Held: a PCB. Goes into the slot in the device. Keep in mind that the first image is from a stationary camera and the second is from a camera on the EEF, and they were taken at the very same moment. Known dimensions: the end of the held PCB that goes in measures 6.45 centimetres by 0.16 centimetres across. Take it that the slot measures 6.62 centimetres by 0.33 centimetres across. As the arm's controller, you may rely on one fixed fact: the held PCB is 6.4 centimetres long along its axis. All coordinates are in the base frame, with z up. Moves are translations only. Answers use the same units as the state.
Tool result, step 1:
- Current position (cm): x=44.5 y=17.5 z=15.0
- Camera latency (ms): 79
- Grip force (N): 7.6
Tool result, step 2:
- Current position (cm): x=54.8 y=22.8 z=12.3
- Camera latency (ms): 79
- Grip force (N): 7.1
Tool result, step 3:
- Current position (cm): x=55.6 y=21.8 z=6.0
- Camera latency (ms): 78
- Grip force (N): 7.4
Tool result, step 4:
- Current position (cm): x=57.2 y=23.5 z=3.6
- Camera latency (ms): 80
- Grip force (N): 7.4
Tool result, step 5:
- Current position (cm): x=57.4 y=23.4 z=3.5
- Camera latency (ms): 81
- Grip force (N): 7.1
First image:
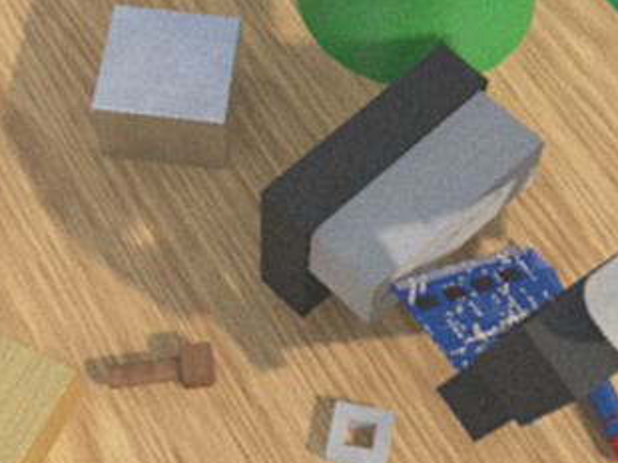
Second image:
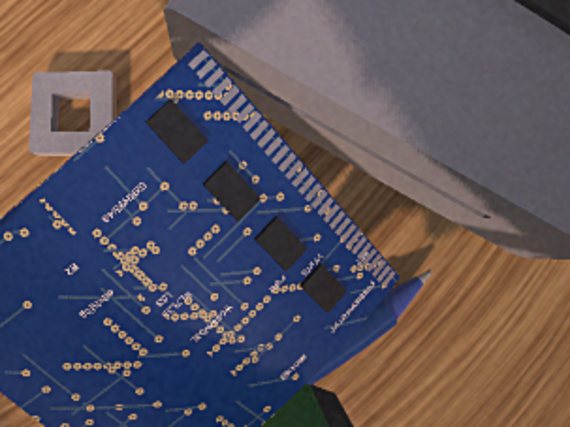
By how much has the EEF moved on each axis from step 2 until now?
x=2.6 y=0.6 z=-8.8
